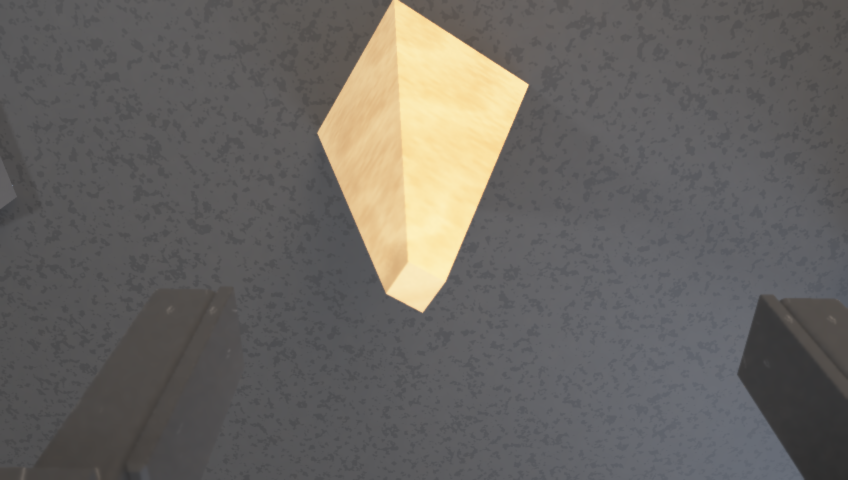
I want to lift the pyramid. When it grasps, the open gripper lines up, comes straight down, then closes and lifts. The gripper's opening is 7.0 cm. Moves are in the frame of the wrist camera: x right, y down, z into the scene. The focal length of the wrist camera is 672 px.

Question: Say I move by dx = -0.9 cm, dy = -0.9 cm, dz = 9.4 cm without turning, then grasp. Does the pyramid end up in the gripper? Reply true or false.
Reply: false

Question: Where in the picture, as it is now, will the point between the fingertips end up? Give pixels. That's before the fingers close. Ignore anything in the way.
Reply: [424, 254]
